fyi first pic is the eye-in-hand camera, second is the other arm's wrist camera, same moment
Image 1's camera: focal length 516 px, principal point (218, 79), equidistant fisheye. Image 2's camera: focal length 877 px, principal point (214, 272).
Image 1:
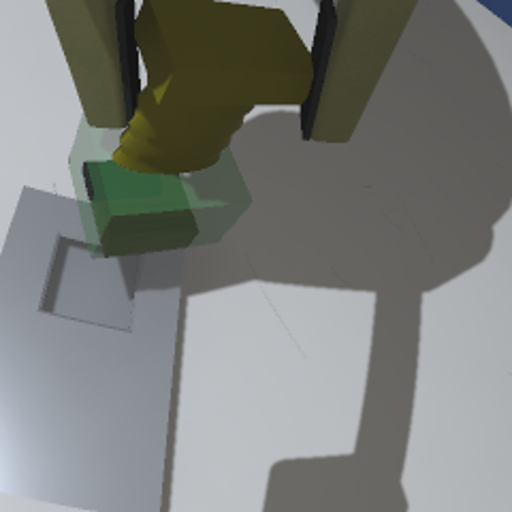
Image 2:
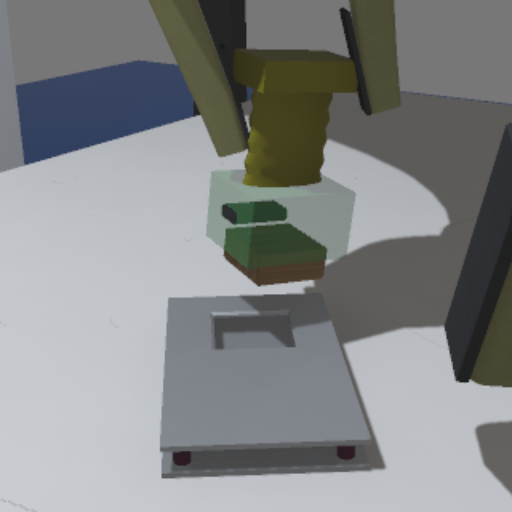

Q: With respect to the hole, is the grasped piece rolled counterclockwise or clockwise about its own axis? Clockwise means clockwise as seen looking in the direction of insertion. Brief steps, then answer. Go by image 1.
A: Across its tip, its midline runs from (95, 219) to (170, 213)
Matched to the hole, that would run from (95, 204) to (172, 227)
So it's rolled about 24° counterclockwise
Answer: counterclockwise

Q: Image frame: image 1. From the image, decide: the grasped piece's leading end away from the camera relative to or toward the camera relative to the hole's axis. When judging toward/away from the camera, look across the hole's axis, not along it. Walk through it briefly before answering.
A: Image 1: tip at (134, 216), hole at (93, 280)
Image 2: tip at (272, 268), hole at (253, 328)
Let g be the gap along the axis, d the offset away from image 1's camera, and s the offset to the right in image 1
s ≈ 6.4 mm
In image 1 it looks 21.3 mm out along the axis: 0.42 g + 0.91 d - 0.04 s = 21.3
In image 2 it looks 20.4 mm out along the axis: 0.89 g + 0.45 d - 0.01 s = 20.4
Solving: g = 14.4 mm, d = 17.1 mm
Answer: away

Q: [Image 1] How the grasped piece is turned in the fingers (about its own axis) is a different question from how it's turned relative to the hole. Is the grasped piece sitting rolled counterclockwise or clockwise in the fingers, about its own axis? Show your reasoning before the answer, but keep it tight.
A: Across its tip, its midline runs from (95, 219) to (170, 213)
Square in the fingers, that would run from (95, 204) to (172, 227)
So it's rolled about 24° counterclockwise
Answer: counterclockwise

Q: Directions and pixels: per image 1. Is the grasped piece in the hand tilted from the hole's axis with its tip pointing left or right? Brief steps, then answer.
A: Tip at (134, 216)
50 mm back along its center line: (196, 106)
If it were straight, that would be at (172, 99)
The difference has a component of 24.7 px right
At about 4.5 px/mm, that's 24.7 / 4.5 = 5.5 mm
Its top leans asin(5.5 / 50) = 6° that way, so its tip points left
Answer: left
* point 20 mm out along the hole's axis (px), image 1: (100, 250)
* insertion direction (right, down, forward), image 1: [-0.29, 0.71, 0.64]
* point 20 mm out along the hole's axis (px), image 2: (252, 273)
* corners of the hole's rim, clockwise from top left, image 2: (213, 313), (288, 310), (296, 345), (215, 348)
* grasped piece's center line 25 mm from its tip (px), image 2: (280, 199)
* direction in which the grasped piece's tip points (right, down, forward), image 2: [-0.08, 0.92, 0.38]
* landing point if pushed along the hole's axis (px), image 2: (272, 306)
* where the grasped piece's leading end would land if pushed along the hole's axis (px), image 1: (126, 239)
